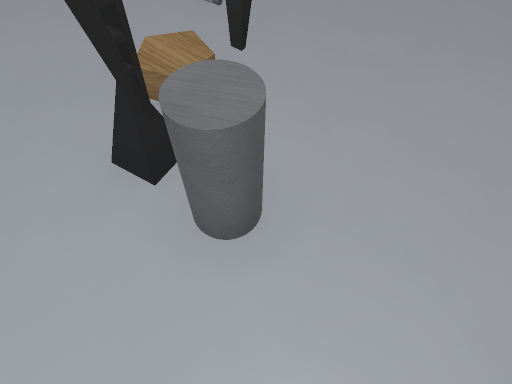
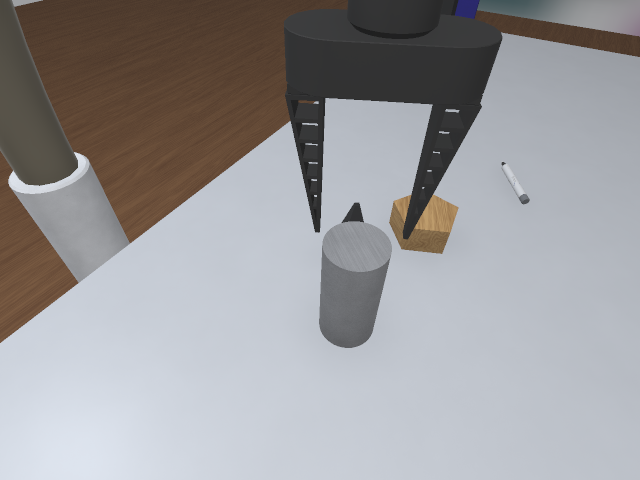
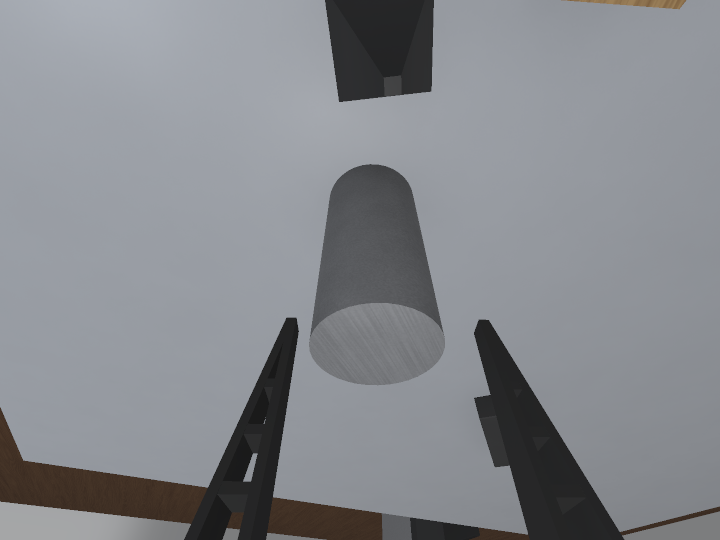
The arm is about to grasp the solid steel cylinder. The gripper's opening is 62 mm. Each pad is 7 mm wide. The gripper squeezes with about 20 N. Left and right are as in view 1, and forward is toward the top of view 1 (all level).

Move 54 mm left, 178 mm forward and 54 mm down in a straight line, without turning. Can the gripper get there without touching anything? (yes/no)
yes
